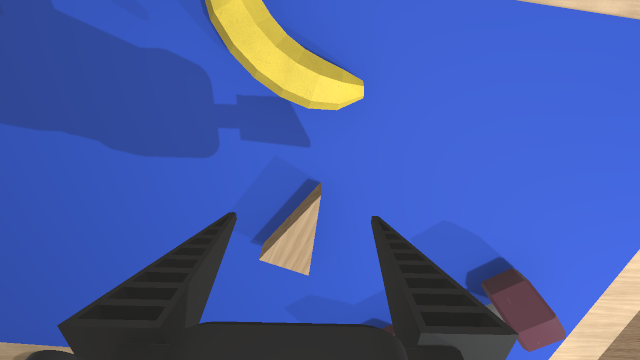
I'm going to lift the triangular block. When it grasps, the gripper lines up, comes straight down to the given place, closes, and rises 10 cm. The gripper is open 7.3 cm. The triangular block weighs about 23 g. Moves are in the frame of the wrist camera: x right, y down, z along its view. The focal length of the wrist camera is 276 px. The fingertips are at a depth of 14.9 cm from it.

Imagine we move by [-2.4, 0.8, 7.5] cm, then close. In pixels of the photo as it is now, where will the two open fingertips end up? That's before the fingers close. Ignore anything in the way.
[234, 214] and [324, 216]

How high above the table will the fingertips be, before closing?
1.3 cm

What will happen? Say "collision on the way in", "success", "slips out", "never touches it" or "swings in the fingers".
success
